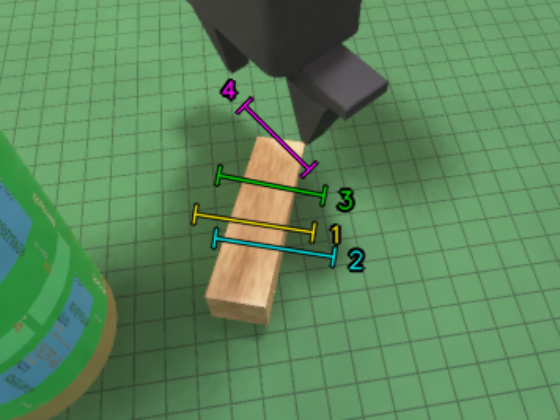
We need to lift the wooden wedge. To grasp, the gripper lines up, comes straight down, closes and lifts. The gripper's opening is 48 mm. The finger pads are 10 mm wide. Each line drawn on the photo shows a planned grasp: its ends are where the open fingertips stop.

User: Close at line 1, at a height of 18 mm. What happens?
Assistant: The fingers miss it, and close on air.
